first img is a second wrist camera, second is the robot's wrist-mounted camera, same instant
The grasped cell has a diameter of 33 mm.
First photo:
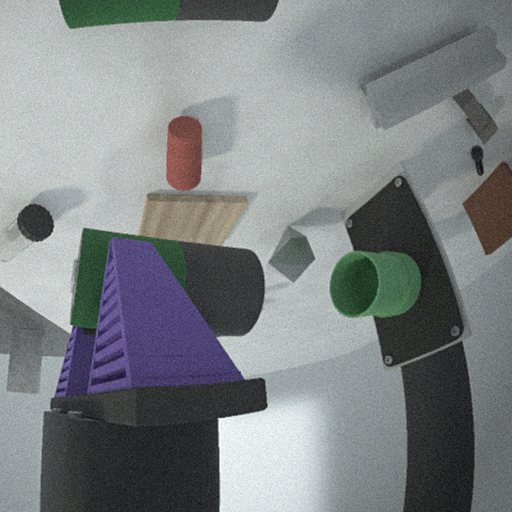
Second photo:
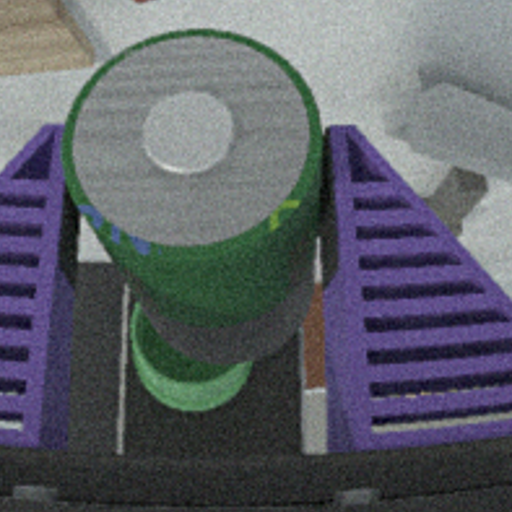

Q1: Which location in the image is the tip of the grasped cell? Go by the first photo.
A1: (241, 292)

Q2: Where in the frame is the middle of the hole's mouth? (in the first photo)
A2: (353, 284)

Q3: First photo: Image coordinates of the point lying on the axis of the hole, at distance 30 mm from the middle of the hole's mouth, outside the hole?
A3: (321, 284)

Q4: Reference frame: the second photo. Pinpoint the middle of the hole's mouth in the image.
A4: (193, 327)

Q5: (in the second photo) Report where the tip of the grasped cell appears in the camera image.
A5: (227, 282)

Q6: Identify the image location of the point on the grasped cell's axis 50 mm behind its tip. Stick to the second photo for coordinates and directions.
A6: (199, 171)

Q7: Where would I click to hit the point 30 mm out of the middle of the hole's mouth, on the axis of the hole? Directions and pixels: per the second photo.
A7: (192, 306)

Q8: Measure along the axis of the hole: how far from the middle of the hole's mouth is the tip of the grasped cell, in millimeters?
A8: 88.7 mm

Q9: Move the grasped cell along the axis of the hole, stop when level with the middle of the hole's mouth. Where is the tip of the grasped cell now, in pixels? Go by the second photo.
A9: (217, 354)

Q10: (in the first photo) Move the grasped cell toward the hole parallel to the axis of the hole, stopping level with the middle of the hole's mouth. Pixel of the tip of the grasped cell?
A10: (366, 292)

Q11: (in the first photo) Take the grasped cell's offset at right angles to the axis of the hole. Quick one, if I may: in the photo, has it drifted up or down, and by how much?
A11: Down, 4.6 mm

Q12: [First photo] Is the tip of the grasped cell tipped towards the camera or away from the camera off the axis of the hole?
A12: towards

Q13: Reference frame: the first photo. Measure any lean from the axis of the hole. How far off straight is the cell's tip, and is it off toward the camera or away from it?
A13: 7°, toward the camera

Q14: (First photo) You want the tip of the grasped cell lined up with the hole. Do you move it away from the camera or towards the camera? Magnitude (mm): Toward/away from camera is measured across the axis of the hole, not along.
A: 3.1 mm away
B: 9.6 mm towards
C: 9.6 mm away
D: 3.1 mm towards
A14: C

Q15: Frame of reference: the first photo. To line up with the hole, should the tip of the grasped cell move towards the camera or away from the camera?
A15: away

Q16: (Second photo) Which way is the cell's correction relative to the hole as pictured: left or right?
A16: Left

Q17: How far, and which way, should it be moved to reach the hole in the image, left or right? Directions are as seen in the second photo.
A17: 6.9 mm left
